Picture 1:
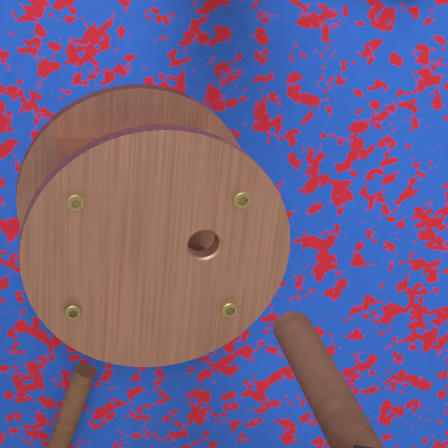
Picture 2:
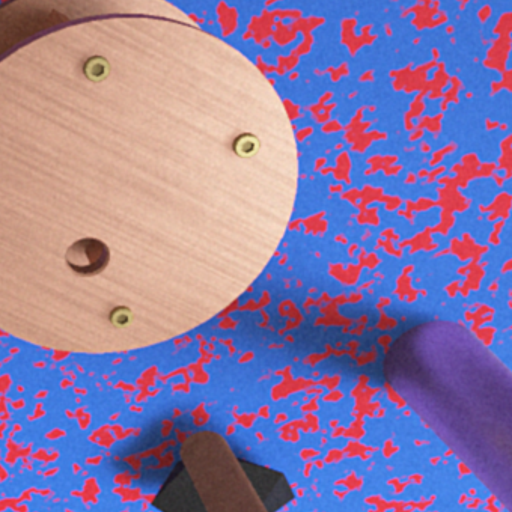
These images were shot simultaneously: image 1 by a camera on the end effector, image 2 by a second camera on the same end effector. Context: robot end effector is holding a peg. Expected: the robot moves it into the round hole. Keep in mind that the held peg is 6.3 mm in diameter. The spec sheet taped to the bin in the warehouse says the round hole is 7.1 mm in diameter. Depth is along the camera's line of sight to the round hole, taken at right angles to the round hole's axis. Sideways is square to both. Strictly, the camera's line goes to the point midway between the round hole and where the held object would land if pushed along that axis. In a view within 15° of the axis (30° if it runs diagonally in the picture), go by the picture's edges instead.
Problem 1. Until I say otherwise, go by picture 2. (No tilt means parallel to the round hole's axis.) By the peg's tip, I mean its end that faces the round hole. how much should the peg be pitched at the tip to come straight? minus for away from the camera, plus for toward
+2.1°
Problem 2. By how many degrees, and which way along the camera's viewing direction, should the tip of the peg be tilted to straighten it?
2.1° toward the camera
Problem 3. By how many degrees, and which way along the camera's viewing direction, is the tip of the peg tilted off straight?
2.1° away from the camera
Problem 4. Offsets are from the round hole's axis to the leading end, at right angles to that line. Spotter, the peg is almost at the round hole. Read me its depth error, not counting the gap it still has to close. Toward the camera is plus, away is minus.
-9.1 mm
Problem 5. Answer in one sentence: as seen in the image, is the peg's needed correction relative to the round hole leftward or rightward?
Its needed correction is leftward.
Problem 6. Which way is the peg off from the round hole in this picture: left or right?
right
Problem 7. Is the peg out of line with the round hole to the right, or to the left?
right
